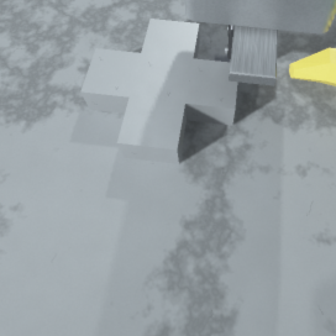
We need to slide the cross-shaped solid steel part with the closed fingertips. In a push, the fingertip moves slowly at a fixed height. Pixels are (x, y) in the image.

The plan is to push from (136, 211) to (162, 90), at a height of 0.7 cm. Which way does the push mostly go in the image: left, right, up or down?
up

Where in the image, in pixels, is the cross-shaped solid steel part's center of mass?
(163, 86)

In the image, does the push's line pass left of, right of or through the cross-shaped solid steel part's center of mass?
Through it

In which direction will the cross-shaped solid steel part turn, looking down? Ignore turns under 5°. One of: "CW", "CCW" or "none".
none
